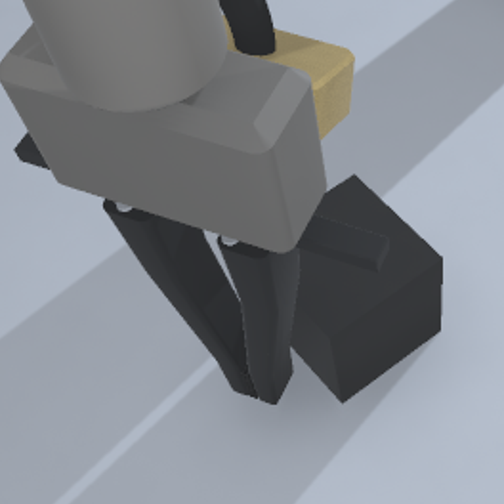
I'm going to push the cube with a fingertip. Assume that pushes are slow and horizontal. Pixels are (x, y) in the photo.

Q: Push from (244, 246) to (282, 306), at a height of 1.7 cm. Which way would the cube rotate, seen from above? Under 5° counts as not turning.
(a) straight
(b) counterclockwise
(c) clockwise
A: b
